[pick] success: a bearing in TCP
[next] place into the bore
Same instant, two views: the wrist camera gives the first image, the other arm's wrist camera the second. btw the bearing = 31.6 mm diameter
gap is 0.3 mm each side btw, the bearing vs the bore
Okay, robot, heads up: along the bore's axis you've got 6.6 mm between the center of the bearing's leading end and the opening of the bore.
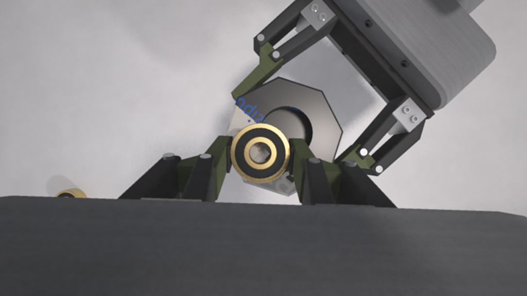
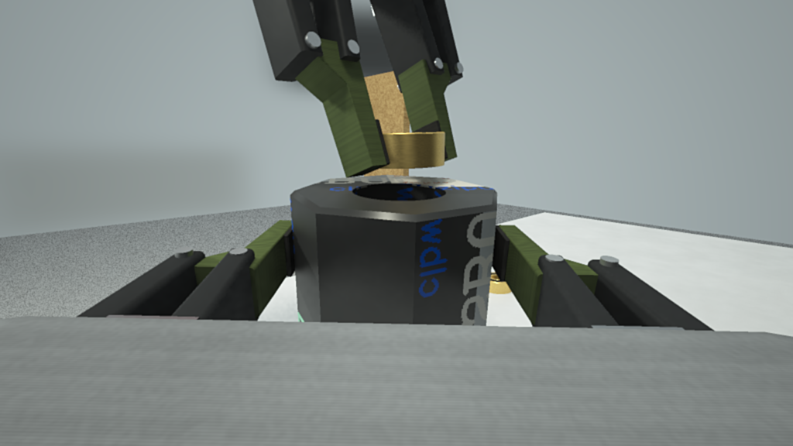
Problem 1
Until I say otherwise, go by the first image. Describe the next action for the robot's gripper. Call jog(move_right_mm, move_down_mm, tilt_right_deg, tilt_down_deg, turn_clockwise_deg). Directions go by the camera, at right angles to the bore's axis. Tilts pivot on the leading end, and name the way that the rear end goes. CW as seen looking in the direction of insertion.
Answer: jog(15.7, -11.8, 0, -3, 0)
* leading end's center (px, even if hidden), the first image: (260, 152)
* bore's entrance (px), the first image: (286, 132)
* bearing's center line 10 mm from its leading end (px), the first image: (260, 153)
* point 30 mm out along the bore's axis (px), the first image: (293, 127)
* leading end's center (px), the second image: (403, 164)
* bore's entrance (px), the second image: (399, 190)
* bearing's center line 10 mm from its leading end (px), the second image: (403, 138)
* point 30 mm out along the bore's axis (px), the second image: (400, 99)
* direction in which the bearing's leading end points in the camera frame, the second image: [0.02, 0.97, 0.25]
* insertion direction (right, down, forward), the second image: [-0.01, 0.96, 0.27]
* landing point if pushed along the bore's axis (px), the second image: (403, 181)
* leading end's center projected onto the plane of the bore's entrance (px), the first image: (260, 152)
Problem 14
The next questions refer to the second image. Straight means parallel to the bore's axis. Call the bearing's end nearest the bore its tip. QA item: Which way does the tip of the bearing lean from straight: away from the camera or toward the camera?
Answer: The tip leans 2° toward the camera.
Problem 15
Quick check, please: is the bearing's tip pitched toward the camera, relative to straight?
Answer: Yes
